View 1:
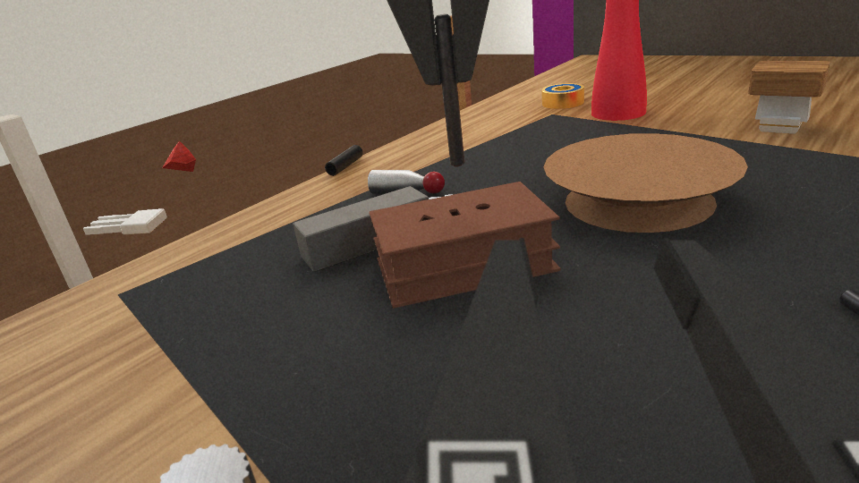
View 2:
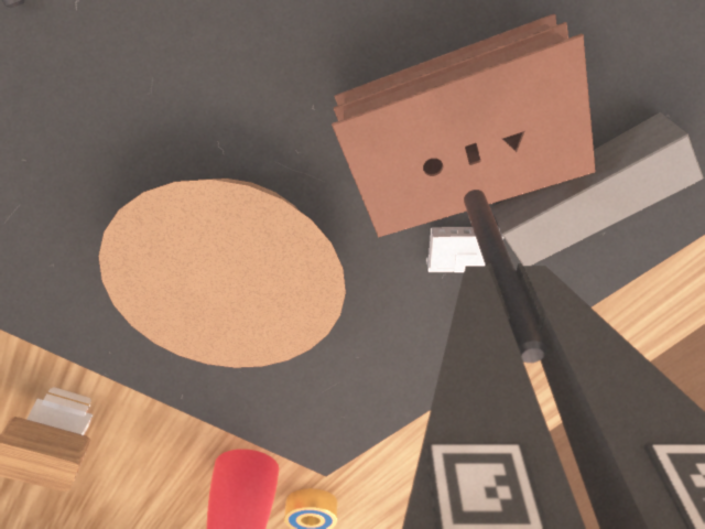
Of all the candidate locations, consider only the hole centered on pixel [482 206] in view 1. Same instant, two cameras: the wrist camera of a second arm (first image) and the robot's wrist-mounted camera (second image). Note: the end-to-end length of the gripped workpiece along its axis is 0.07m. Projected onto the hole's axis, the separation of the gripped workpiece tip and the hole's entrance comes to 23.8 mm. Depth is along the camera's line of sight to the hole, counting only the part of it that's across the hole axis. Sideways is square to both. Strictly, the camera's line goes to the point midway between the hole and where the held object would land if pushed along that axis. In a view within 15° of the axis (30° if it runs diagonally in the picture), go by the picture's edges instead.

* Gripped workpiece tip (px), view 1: (457, 164)
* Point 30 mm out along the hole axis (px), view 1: (478, 150)
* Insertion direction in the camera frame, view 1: [0.12, 0.89, 0.45]
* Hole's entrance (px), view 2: (433, 167)
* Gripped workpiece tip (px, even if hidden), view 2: (473, 197)
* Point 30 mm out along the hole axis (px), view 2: (444, 209)
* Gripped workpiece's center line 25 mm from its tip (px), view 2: (489, 240)
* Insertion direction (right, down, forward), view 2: [0.01, -0.61, 0.79]
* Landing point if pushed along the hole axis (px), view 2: (462, 164)
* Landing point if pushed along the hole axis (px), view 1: (462, 208)
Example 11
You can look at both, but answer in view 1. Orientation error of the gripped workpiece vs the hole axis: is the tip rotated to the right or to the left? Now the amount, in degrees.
0 degrees
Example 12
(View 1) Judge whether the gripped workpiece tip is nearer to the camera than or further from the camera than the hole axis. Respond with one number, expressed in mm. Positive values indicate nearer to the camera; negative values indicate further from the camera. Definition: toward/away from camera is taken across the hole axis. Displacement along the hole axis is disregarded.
0.0
